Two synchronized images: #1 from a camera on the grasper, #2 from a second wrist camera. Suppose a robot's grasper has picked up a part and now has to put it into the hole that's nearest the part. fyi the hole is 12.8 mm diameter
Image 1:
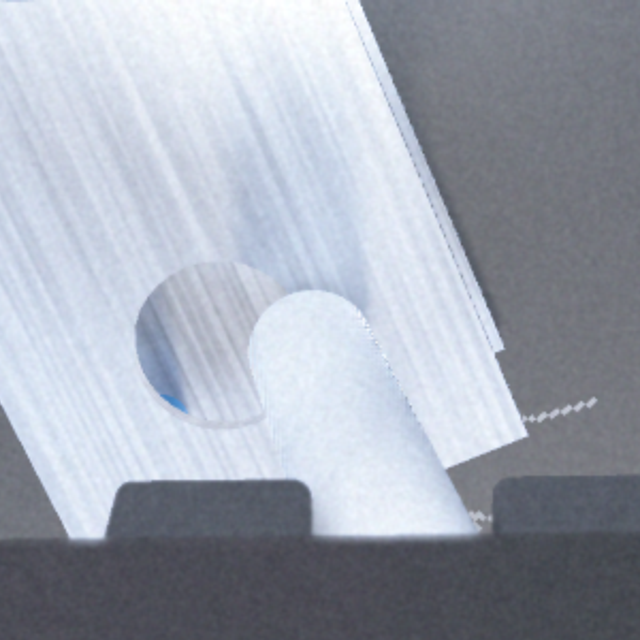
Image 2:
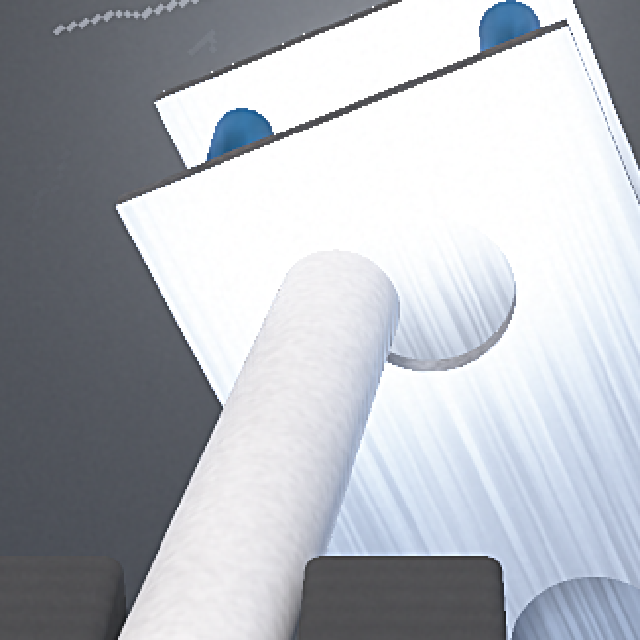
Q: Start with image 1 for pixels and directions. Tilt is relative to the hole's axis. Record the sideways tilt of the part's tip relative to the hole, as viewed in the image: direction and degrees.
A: Left, 7°

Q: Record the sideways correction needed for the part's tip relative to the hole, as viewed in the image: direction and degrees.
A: Right, 7°

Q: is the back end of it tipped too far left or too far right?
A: right

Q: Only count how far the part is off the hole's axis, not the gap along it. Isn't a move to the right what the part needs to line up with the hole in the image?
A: No

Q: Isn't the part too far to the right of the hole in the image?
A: Yes

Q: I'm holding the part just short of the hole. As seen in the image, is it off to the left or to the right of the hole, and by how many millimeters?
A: To the right, 6.4 mm

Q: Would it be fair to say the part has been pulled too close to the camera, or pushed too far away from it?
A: pulled

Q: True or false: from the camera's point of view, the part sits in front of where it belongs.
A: True

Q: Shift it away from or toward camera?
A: Away
